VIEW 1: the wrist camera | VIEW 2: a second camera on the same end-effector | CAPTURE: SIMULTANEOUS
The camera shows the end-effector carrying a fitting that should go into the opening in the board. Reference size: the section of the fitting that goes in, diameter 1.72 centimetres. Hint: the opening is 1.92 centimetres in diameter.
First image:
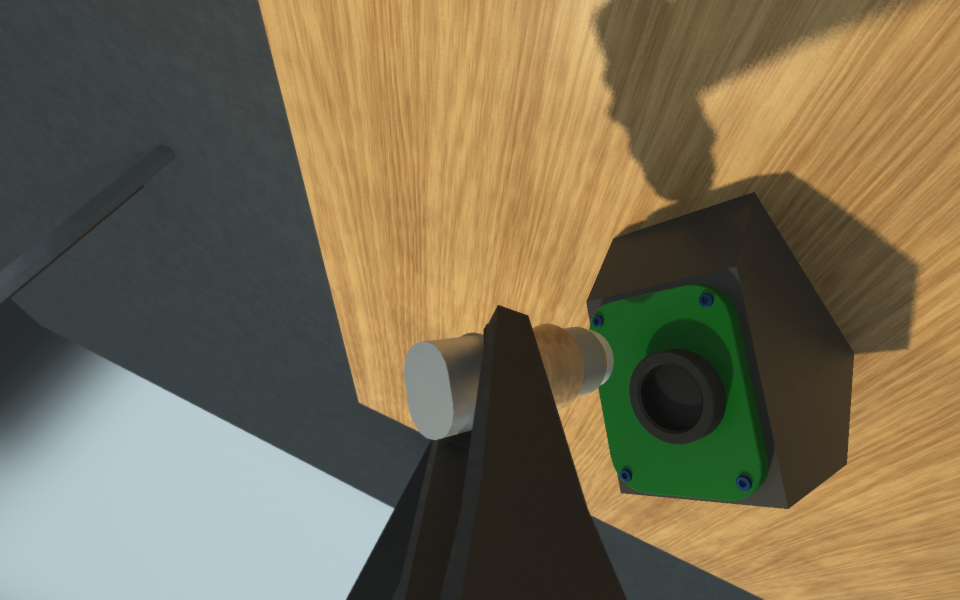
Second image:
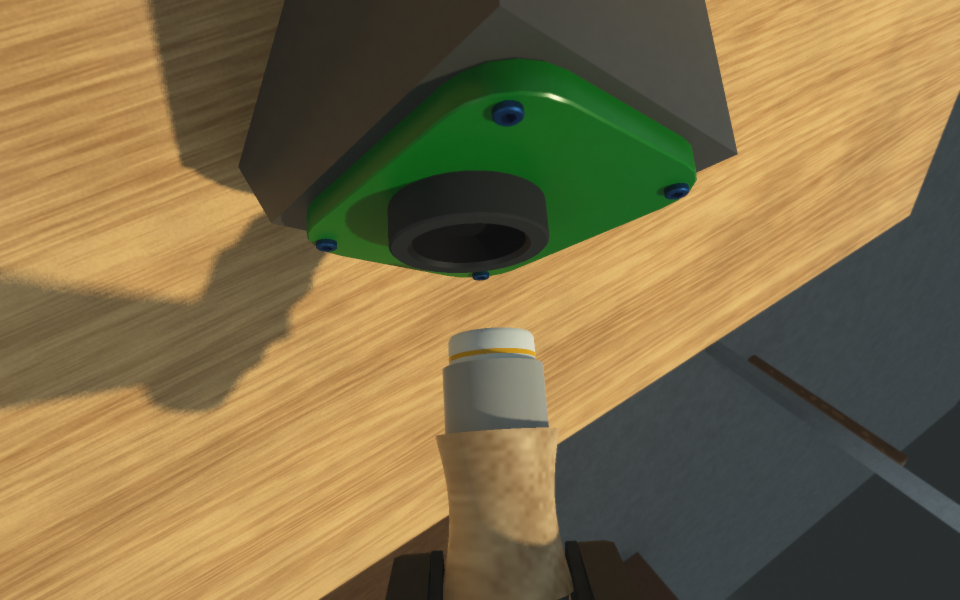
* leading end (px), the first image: (590, 357)
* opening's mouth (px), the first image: (668, 397)
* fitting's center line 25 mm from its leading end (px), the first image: (534, 369)
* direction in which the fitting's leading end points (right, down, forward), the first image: [0.75, -0.05, 0.66]
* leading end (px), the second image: (490, 337)
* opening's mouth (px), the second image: (469, 248)
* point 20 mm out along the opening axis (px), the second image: (477, 366)
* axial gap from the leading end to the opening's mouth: 11.0 mm
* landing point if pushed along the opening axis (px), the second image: (486, 284)
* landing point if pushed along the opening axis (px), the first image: (612, 353)
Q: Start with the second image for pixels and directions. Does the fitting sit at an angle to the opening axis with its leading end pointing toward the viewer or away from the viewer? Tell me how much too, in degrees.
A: 1° away
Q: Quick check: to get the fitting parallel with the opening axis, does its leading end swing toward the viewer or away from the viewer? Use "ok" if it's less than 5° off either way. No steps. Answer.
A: ok
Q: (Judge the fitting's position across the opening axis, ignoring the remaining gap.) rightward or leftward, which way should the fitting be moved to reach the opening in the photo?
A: leftward
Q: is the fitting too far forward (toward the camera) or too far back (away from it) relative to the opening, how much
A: too far back, 21.9 mm
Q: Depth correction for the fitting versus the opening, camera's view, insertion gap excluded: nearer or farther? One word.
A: nearer
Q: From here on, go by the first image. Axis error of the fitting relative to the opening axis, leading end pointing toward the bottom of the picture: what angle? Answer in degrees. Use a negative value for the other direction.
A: -1
